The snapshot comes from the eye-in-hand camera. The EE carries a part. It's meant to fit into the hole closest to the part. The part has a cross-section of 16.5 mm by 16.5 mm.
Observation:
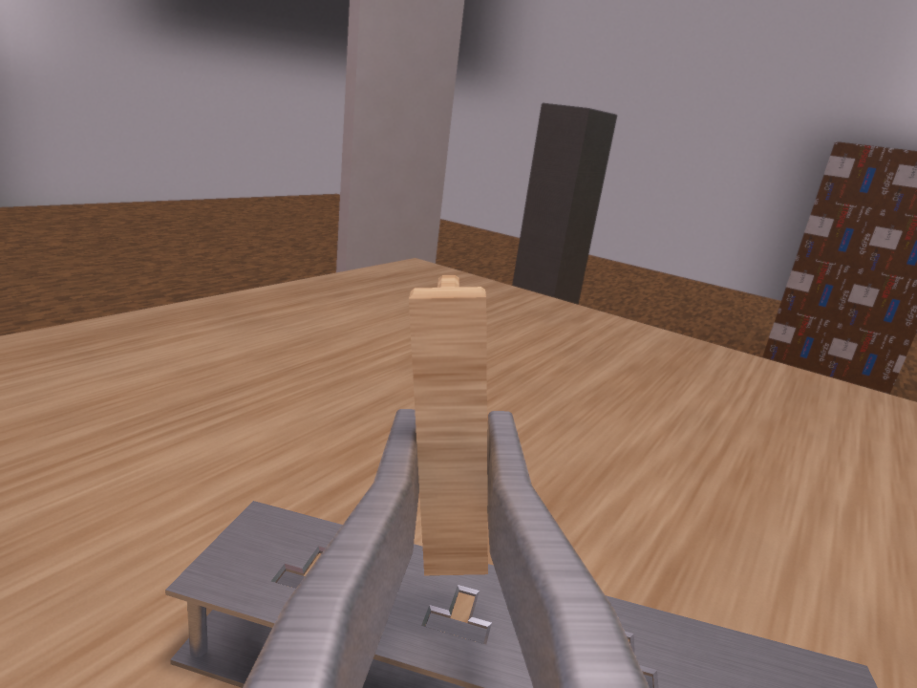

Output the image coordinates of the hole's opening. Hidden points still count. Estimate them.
[461, 610]

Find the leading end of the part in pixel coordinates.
[456, 555]

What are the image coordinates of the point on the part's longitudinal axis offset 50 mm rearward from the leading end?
[451, 390]

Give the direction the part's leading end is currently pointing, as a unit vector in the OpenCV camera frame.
[0.02, 0.93, 0.37]

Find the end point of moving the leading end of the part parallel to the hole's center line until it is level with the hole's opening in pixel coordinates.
[447, 614]

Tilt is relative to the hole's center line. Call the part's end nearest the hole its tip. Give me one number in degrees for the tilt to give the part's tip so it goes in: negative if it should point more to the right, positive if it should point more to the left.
+8.3°

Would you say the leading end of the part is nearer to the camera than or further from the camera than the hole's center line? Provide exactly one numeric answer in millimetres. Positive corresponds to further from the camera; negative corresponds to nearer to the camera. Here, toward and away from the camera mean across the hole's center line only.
-2.4

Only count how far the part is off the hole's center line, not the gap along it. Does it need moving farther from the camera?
Yes.

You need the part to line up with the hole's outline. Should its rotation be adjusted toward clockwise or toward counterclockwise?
It should be adjusted toward clockwise.

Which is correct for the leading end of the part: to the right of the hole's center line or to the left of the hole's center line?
left

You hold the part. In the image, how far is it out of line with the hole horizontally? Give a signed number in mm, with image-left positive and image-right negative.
+3.8 mm

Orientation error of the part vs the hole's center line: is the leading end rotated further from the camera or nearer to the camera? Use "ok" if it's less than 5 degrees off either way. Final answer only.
ok
